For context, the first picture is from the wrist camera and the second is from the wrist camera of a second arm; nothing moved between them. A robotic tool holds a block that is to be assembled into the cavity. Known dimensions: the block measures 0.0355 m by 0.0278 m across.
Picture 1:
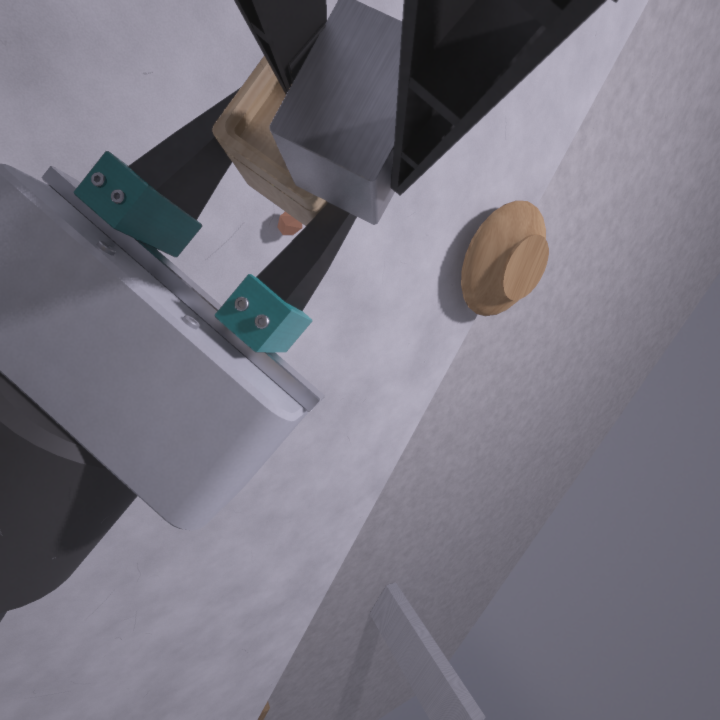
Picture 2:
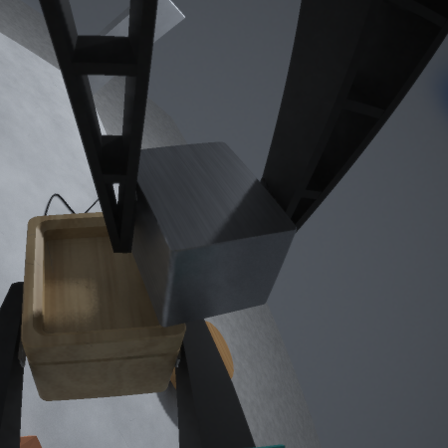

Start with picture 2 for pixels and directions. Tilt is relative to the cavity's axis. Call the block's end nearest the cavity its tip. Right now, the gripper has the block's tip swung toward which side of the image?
Right
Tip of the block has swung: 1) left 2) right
2
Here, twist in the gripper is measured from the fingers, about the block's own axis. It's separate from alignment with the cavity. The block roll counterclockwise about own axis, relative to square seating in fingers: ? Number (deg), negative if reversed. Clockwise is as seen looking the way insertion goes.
12
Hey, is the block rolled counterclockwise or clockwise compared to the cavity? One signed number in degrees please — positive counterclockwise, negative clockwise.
7
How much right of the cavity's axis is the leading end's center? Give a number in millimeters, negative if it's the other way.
23.6
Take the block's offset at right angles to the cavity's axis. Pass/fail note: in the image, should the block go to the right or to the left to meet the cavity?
To the left
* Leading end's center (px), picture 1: (363, 151)
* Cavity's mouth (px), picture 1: (302, 105)
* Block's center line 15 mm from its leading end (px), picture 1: (360, 114)
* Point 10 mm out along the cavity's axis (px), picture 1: (295, 78)
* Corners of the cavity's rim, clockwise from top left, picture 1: (300, 29), (377, 82), (305, 181), (229, 127)
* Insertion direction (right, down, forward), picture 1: [0.03, 0.02, 1.00]
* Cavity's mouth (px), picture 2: (97, 266)
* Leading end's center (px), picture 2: (190, 261)
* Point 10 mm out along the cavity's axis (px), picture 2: (97, 238)
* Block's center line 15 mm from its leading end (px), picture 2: (198, 216)
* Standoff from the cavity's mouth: 2.1 mm
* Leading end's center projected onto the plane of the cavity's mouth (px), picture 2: (189, 267)
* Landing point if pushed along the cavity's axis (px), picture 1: (363, 155)
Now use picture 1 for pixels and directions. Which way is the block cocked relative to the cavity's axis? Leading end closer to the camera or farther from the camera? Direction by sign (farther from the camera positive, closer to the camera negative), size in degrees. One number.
-1
